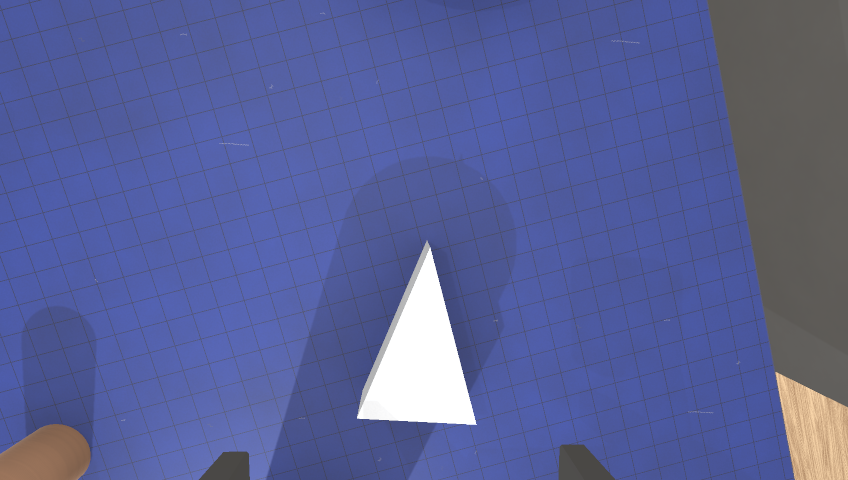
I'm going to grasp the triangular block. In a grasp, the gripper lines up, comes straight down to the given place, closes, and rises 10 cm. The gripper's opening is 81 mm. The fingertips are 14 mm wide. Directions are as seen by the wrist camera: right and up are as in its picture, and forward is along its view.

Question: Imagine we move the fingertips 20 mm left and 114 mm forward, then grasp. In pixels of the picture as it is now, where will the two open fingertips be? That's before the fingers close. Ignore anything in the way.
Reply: [294, 361] and [455, 359]

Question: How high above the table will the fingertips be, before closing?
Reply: 11 mm

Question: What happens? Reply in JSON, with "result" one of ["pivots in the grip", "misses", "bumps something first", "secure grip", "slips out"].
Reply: {"result": "bumps something first"}
